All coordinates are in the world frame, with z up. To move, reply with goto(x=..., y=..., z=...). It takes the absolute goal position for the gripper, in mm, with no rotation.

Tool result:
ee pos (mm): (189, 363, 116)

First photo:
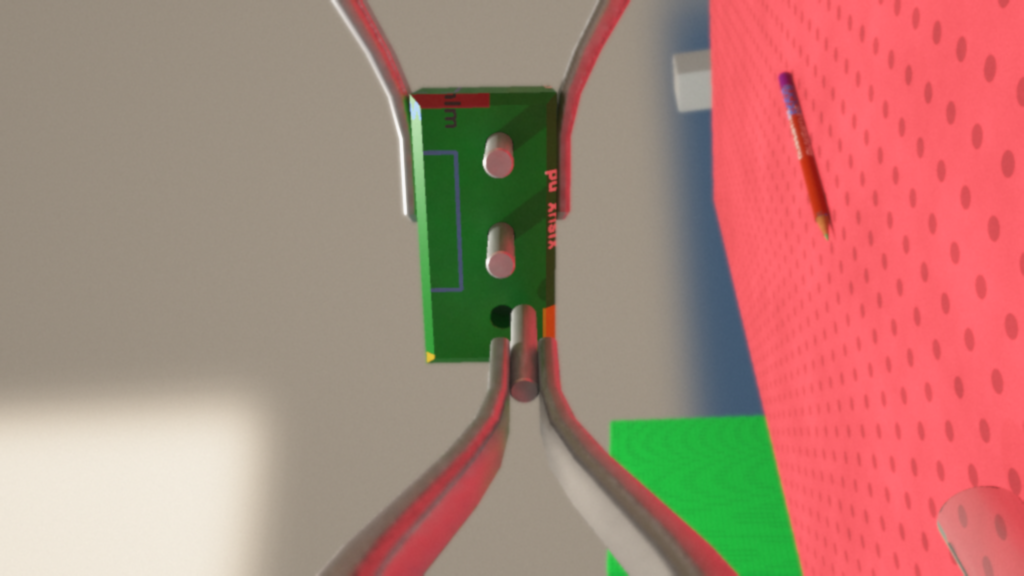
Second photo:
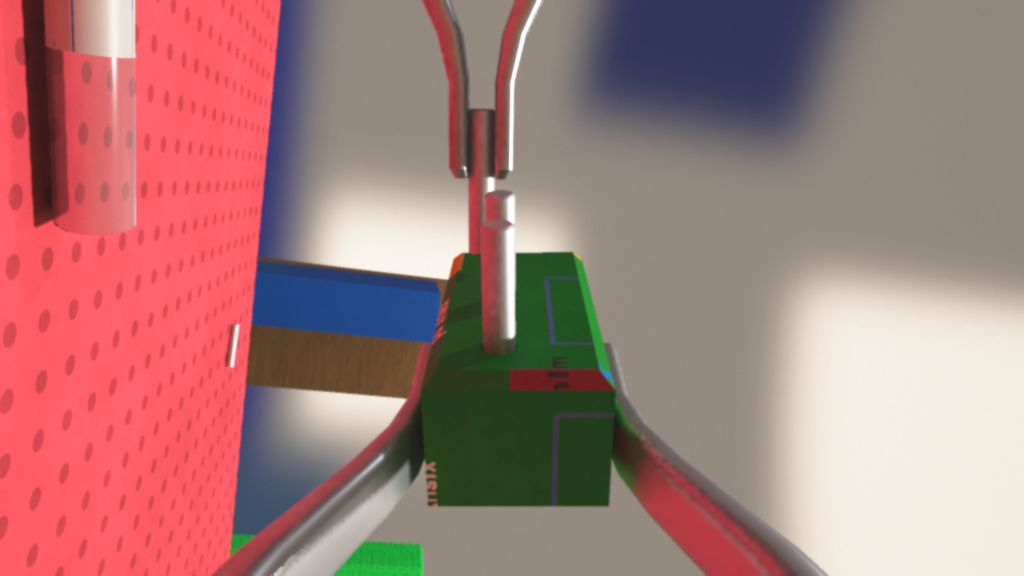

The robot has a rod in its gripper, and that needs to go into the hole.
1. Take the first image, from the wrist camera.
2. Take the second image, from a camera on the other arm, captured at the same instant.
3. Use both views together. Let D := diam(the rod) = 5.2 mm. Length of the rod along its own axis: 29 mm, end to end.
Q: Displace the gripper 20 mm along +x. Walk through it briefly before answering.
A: Now at (189, 363, 116)
Move by (20, 0, 0)
x: 189 + 20 = 209
y: 363 + 0 = 363
z: 116 + 0 = 116
=> goto(x=209, y=363, z=116)
